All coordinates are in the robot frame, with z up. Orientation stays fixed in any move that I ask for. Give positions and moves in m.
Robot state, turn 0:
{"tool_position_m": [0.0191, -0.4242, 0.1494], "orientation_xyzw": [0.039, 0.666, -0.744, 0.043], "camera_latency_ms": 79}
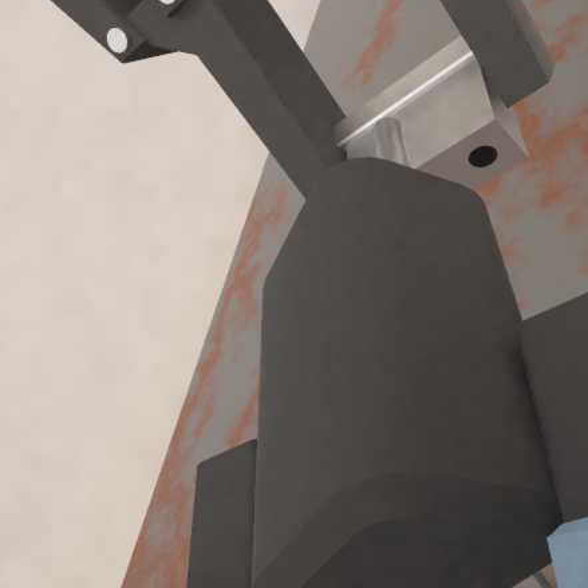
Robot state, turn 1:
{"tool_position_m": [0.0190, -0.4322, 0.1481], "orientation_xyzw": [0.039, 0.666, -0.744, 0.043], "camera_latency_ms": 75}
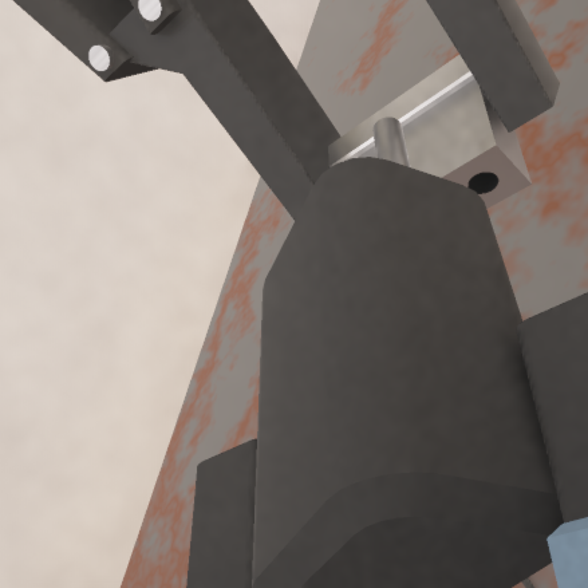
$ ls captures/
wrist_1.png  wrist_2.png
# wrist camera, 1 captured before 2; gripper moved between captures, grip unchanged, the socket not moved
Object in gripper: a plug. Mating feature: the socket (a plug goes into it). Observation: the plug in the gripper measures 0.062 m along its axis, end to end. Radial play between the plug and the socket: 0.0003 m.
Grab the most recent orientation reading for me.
[0.039, 0.666, -0.744, 0.043]
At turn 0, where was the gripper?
[0.0191, -0.4242, 0.1494]
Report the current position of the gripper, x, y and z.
[0.0190, -0.4322, 0.1481]
